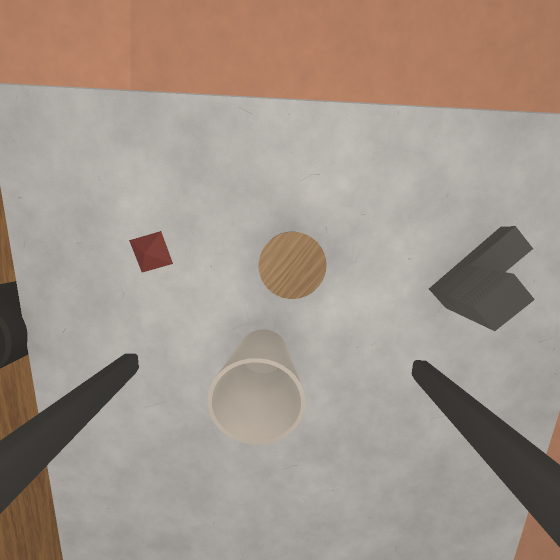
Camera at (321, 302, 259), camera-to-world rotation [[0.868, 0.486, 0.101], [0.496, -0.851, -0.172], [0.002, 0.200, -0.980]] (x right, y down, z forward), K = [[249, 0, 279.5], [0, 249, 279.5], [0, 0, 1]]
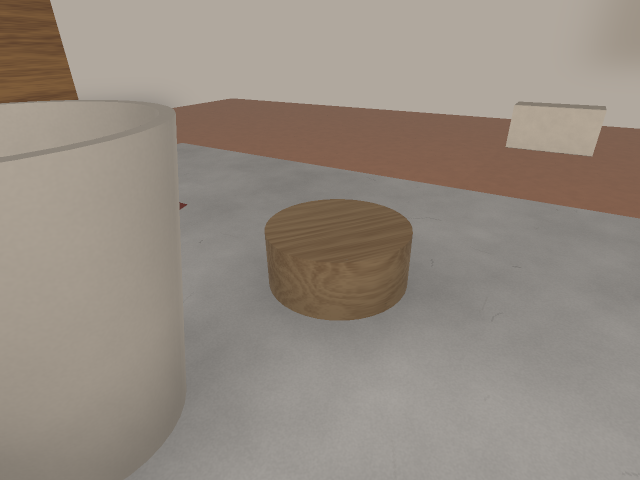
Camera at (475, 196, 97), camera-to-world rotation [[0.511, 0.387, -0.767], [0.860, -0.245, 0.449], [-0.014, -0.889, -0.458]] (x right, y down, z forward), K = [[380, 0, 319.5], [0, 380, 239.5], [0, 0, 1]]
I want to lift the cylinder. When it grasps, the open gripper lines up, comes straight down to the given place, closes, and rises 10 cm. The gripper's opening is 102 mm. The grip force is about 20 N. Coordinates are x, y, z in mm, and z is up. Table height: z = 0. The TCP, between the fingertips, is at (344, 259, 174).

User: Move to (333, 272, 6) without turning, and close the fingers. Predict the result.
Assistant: It's held firmly, and lifts cleanly.

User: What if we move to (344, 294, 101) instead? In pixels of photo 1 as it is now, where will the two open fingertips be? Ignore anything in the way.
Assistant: (224, 257) and (384, 261)

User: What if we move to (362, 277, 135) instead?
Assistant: (226, 310) and (421, 315)

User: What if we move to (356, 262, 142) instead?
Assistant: (198, 332) and (400, 337)

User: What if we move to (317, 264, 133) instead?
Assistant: (138, 287) and (335, 292)
